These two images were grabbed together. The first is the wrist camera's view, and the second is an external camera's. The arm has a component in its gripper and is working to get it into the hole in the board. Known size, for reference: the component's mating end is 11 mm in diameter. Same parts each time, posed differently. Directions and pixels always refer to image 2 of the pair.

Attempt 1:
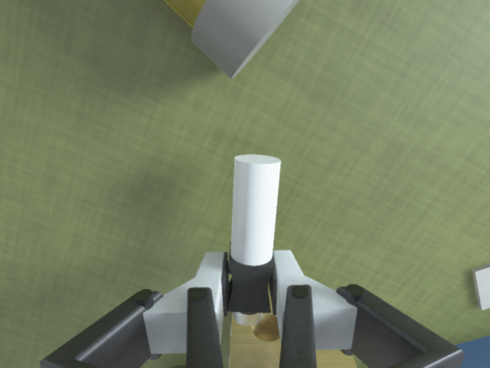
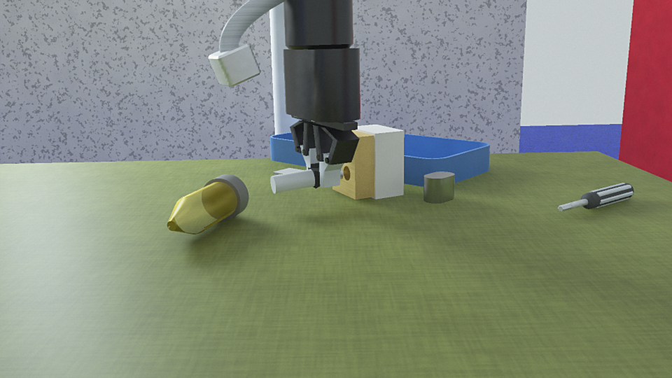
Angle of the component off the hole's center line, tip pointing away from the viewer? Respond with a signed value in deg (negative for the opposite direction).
-5
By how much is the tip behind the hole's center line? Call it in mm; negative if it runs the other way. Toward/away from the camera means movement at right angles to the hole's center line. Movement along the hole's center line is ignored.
-8.4
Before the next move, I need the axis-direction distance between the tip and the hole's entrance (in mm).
9.7

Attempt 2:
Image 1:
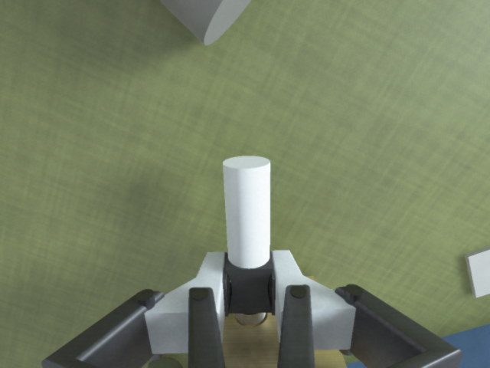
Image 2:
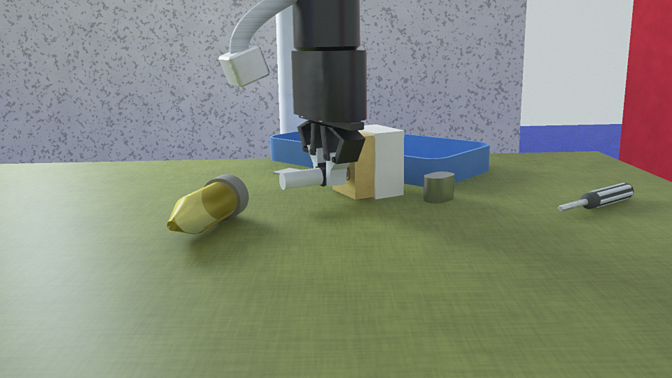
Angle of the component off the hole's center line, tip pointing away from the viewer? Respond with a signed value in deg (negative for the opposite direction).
0
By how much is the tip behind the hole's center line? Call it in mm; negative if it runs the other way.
-0.3
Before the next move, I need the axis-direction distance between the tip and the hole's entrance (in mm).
0.2
